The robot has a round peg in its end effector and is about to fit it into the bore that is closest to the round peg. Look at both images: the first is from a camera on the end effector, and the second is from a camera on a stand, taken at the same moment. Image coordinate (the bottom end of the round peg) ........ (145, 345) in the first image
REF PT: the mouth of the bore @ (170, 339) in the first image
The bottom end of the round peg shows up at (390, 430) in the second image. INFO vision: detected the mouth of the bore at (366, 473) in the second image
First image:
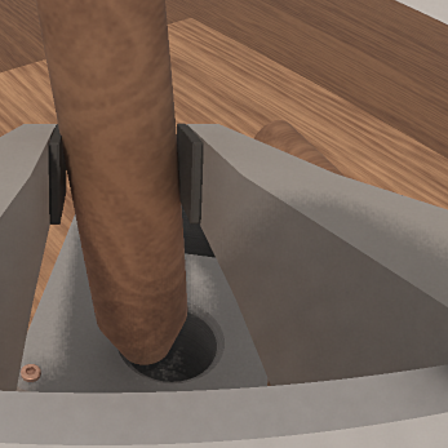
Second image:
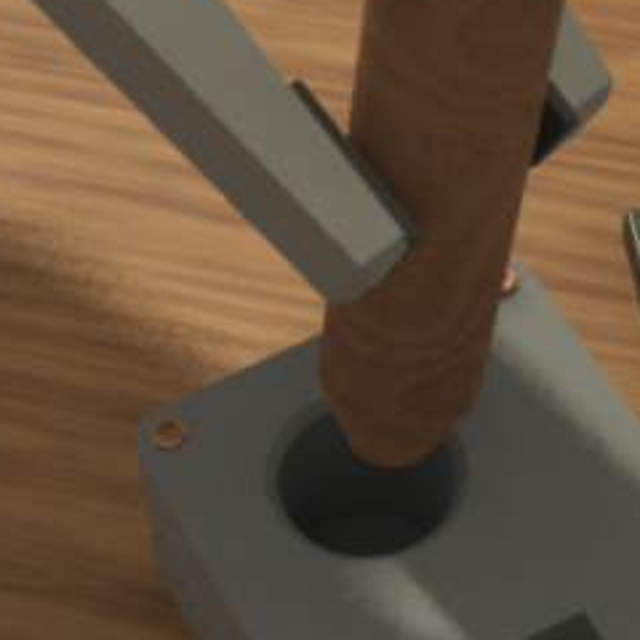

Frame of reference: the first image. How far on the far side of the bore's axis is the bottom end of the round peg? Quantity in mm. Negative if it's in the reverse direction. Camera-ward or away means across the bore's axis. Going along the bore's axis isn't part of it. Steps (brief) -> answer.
The first image: leading end at (145, 345), bore at (170, 339)
The second image: leading end at (390, 430), bore at (366, 473)
Let g be the gap along the axis, d the offset away from the first image's camera, and s the offset to the right in the first image
s ≈ -6.9 mm
In the first image it looks -2.5 mm out along the axis: 0.62 g + 0.79 d + 0.02 s = -2.5
In the second image it looks 6.3 mm out along the axis: 0.53 g - 0.73 d - 0.43 s = 6.3
Solving: g = 1.0 mm, d = -3.8 mm
Answer: -3.8
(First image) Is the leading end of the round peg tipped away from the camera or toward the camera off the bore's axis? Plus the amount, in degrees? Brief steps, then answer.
Leading end at (145, 345)
50 mm back along its center line: (128, 209)
If it were straight, that would be at (156, 212)
The difference has a component of 1.8 px away from the camera
At about 2.84 px/mm, that's 1.8 / 2.84 = 0.6 mm
Its back end leans asin(0.6 / 50) = 1° that way, so its leading end points toward the camera
Answer: toward, 1°
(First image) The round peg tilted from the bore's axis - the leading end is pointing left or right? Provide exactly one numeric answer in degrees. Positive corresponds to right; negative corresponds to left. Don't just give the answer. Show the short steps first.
Leading end at (145, 345)
50 mm back along its center line: (128, 209)
If it were straight, that would be at (156, 212)
The difference has a component of 28.7 px left
At about 4.36 px/mm, that's 28.7 / 4.36 = 6.6 mm
Its back end leans asin(6.6 / 50) = 8° that way, so its leading end points right
Answer: 8
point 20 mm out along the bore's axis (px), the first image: (176, 293)
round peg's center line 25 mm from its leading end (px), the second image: (407, 327)
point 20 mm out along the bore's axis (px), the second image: (363, 399)
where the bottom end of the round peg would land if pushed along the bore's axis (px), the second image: (390, 434)
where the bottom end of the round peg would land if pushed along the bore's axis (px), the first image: (145, 347)
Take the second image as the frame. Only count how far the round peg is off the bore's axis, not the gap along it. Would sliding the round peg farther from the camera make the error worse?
Yes
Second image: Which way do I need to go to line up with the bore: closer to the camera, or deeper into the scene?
Closer to the camera.
